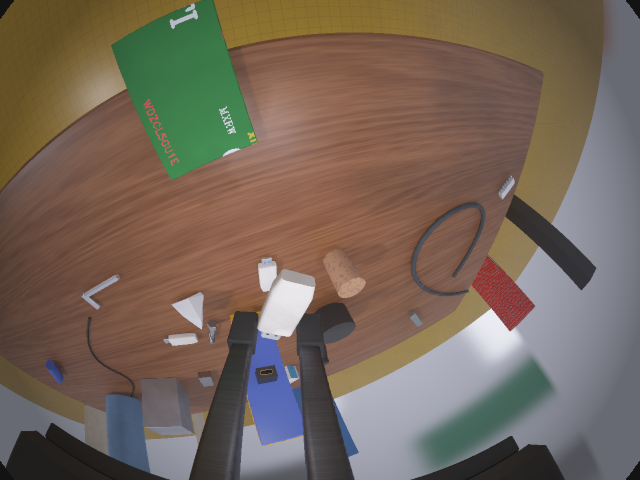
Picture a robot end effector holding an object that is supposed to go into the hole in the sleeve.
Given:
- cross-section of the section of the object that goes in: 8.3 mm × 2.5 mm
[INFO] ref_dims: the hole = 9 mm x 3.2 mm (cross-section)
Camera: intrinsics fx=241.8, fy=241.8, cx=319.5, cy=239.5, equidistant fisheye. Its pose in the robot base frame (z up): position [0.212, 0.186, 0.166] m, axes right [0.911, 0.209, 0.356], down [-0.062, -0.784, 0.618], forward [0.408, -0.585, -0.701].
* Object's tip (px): (270, 336)
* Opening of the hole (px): (266, 372)
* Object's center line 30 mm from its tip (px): (292, 290)
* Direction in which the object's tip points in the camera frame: [-0.39, 0.79, 0.48]
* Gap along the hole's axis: 83.9 mm
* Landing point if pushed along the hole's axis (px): (263, 391)
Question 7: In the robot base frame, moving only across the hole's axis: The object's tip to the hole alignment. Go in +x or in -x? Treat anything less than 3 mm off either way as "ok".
+x
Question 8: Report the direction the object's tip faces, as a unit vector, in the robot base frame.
[-0.21, -0.98, 0.01]
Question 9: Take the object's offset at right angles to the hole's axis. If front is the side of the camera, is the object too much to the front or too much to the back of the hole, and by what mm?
Too much to the front, 16.0 mm.
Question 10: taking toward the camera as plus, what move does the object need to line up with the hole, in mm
-16.0 mm
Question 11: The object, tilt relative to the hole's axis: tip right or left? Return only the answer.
Left
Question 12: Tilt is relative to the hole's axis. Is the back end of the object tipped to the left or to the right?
right
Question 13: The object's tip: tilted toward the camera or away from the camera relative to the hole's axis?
Toward
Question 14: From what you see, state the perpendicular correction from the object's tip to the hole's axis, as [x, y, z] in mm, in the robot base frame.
[6.1, -0.1, -14.8]
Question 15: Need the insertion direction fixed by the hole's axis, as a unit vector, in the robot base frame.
[-0.01, -1.00, 0.00]
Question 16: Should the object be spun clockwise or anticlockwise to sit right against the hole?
anticlockwise
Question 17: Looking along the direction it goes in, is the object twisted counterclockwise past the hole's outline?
No.
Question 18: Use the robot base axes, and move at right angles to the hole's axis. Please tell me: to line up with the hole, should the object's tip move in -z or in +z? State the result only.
-z
